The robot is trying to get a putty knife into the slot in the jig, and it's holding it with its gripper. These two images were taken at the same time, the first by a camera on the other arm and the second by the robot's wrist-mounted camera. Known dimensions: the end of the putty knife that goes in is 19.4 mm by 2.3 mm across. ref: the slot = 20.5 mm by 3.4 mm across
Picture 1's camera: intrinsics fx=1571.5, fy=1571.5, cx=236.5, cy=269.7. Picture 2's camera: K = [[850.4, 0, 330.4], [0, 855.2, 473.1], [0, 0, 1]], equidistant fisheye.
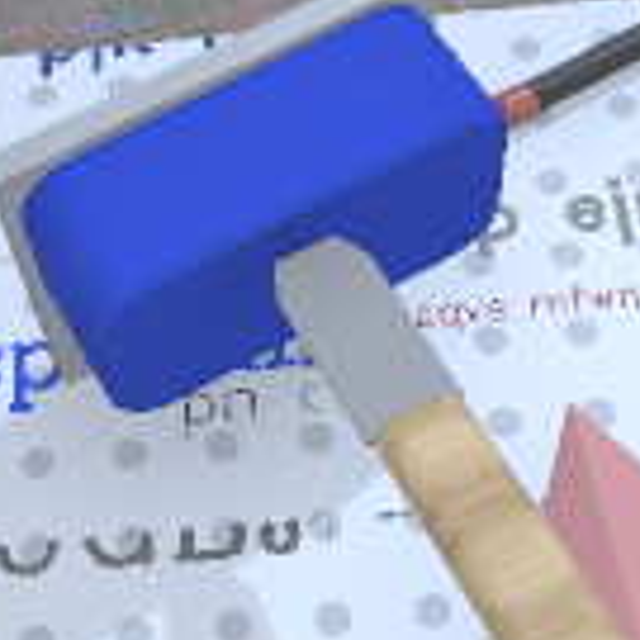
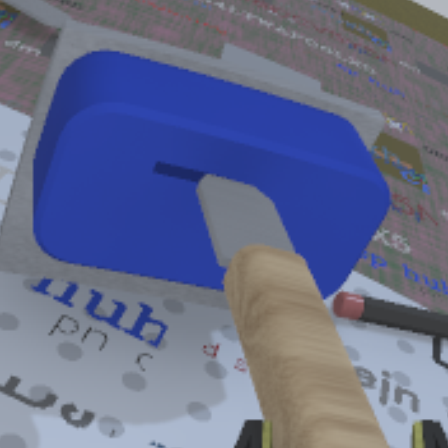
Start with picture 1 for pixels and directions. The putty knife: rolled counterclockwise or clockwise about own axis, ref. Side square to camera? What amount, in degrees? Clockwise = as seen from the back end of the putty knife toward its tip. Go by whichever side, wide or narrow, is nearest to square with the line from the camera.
Clockwise, 14°
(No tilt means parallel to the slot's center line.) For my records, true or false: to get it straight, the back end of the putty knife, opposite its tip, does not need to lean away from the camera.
False
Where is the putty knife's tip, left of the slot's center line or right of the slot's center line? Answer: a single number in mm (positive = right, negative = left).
+9.2
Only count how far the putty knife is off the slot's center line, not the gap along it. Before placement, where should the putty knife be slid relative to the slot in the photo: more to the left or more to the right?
It should be slid more to the left.
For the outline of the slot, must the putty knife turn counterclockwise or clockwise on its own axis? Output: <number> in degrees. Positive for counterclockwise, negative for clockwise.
0
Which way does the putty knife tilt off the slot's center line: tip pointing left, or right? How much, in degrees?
Right, 1°
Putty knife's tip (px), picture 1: (305, 250)
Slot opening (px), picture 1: (259, 269)
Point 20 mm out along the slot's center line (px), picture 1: (312, 348)
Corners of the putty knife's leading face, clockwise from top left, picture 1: (274, 262), (334, 235), (335, 238), (275, 266)
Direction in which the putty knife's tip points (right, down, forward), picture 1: [-0.42, -0.69, 0.59]
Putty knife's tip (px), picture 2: (229, 181)
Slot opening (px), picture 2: (192, 175)
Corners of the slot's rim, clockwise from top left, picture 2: (156, 161), (232, 179), (227, 189), (152, 172)
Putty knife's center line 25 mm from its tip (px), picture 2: (247, 229)
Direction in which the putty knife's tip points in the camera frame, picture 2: [-0.26, -0.70, 0.66]
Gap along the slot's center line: 1.9 mm
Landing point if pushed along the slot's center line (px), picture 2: (228, 177)
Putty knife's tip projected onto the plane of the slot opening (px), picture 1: (300, 243)
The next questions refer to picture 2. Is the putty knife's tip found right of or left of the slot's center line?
Right
